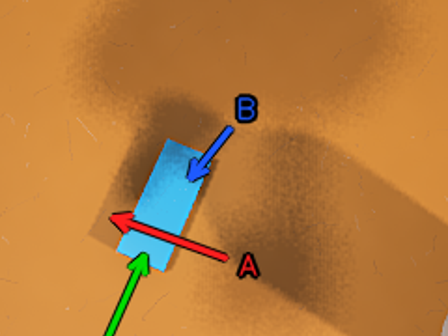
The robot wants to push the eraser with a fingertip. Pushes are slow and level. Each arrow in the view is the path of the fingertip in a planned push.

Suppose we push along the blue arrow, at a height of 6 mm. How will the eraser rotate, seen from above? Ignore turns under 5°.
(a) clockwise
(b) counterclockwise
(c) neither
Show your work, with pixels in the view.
The push goes from [229, 129] to [191, 177].
In the view, it goes mostly down.
The center of mass is at [165, 205].
The push's line passes through the center of mass.
Pushing down, through the center of mass, slides it with almost no turn.
Answer: c
